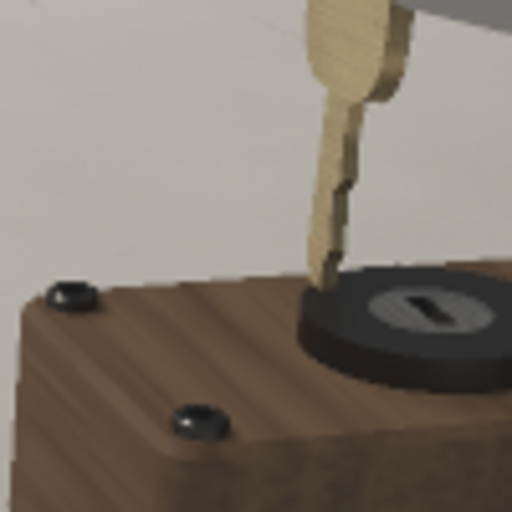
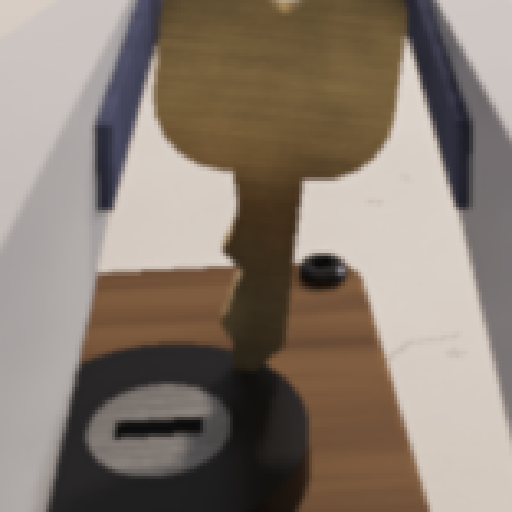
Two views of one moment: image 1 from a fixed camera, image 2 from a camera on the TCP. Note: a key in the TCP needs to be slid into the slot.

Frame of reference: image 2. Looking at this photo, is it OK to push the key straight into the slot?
Not yet. Tilt the key's rear end 7 degrees left and 6 degrees away from the camera, pivoting on its tip. Twist it 4 degrees counterclockwise, as seen from its rear end. Move the key 0.0088 m left and 0.0093 m towards the camera. Then guide it straight in.
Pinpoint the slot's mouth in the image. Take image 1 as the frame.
(431, 311)
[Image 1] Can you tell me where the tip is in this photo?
(323, 286)
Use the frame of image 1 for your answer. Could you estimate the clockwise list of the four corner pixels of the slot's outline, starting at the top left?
(403, 298), (425, 296), (459, 324), (436, 325)
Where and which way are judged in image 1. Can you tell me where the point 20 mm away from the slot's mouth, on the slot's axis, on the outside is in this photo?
(447, 144)
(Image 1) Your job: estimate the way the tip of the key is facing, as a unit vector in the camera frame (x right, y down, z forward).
[-0.09, 0.97, 0.23]
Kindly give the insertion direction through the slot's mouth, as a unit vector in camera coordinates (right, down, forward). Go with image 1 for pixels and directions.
[-0.03, 0.93, 0.36]
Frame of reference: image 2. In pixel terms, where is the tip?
(243, 363)
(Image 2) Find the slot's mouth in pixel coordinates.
(159, 427)
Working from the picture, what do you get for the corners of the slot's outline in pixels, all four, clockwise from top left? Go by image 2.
(115, 421), (203, 416), (204, 434), (112, 440)
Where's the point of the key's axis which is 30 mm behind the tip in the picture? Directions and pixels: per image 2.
(274, 101)
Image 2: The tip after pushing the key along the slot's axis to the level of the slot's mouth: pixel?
(244, 366)
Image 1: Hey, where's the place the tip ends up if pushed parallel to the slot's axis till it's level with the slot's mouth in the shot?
(323, 289)
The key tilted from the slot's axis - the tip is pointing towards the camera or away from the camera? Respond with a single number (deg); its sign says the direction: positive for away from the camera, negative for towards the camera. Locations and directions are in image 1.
-9
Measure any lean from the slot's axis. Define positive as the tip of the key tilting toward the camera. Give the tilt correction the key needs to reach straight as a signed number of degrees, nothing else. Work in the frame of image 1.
-9
